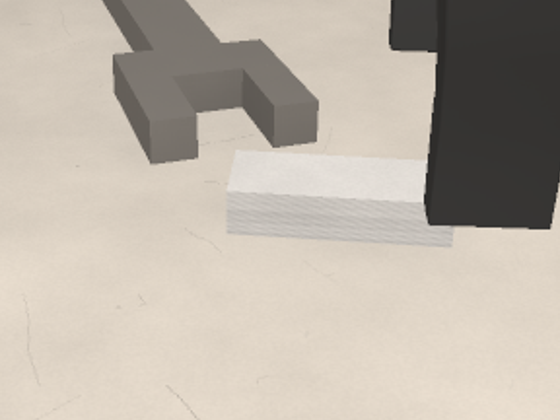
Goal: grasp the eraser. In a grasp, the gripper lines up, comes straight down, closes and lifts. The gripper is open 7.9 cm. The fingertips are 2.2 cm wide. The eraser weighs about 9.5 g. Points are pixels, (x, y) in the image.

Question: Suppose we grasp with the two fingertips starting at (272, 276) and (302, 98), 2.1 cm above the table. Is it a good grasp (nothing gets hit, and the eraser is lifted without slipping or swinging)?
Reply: No.
